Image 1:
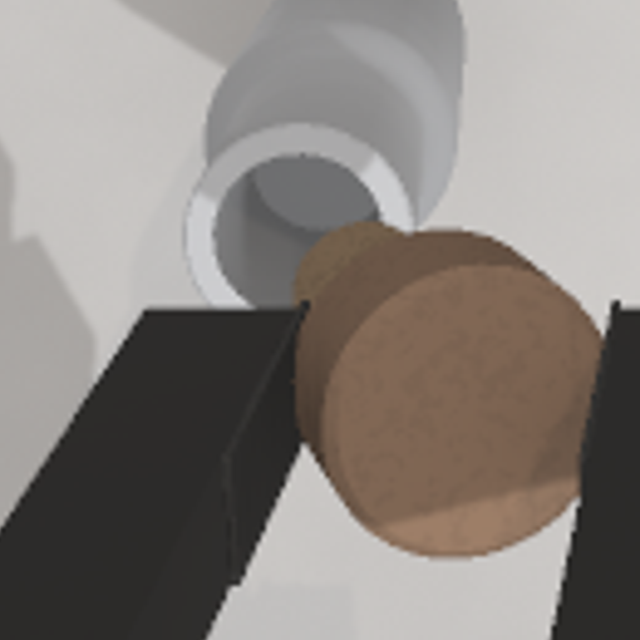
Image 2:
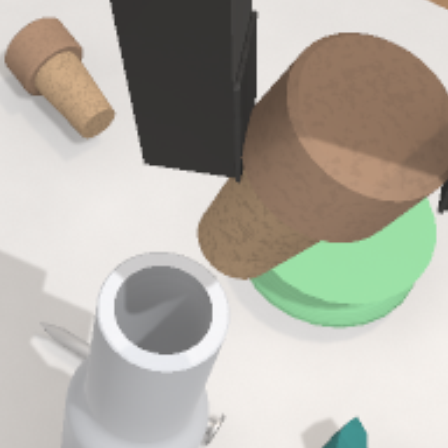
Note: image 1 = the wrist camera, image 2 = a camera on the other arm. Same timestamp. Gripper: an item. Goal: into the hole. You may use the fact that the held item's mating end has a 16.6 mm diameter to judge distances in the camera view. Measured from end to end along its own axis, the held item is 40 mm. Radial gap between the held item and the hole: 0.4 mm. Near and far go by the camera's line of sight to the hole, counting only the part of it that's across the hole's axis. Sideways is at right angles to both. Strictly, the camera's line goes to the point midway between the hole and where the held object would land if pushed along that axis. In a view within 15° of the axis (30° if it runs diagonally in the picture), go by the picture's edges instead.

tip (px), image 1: (363, 290)
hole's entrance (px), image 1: (298, 236)
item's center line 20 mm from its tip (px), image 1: (414, 348)
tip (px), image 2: (237, 240)
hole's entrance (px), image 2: (163, 309)
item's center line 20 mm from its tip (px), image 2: (300, 182)
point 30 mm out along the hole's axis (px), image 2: (185, 225)
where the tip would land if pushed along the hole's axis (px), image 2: (209, 314)
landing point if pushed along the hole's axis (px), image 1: (377, 221)
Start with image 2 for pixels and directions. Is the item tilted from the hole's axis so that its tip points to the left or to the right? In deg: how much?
15.5° left
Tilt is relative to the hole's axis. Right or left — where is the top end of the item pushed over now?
It is pushed over to the right.
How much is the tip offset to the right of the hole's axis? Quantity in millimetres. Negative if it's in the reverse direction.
8
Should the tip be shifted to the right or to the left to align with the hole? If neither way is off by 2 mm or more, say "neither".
left
